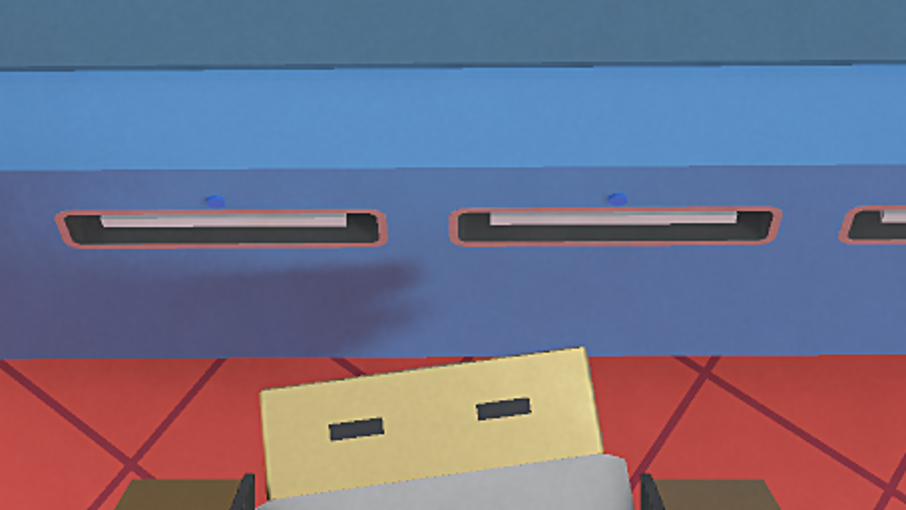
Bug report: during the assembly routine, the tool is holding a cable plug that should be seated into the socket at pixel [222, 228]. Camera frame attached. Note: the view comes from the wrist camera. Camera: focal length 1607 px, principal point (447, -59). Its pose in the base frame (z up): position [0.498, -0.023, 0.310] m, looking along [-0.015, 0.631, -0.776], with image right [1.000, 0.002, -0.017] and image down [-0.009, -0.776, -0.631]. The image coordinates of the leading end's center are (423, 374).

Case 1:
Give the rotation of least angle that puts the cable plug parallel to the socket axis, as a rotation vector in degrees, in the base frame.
[-9, 0, -8]
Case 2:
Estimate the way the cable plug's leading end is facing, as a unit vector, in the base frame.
[-0.14, 0.98, 0.15]
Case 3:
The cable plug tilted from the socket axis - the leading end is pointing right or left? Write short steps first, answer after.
Leading end at (423, 374)
10 mm back along its center line: (436, 476)
If it were straight, that would be at (422, 472)
The difference has a component of 15.7 px right
At about 10.25 px/mm, that's 15.7 / 10.25 = 1.5 mm
Its tail end leans asin(1.5 / 10) = 9° that way, so its leading end points left
Answer: Left
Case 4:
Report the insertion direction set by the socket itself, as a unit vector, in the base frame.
[0.00, 1.00, 0.00]
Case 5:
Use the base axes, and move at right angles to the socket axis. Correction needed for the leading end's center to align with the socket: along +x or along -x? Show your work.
Move right ≈ -21.7 mm, along [0.99, 0.00, -0.10]
Move to the far side ≈ 2.6 mm, along [-0.10, 0.00, -0.99]
x: -21.7 × 0.99 + 2.6 × -0.1 = -21.7 mm
Answer: -x
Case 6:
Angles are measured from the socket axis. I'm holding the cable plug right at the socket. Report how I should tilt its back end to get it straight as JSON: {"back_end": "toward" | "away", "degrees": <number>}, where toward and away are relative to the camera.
{"back_end": "toward", "degrees": 8}
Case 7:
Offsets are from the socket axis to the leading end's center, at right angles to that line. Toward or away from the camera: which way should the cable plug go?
Away from the camera
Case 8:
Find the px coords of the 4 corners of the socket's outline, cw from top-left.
(61, 214), (376, 212), (379, 242), (73, 244)
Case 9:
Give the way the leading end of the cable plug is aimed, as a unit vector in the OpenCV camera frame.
[-0.14, -0.85, 0.50]
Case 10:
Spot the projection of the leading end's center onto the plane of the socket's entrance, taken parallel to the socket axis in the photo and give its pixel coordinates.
(425, 226)
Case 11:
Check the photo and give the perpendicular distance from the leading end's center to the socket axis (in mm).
21.8 mm
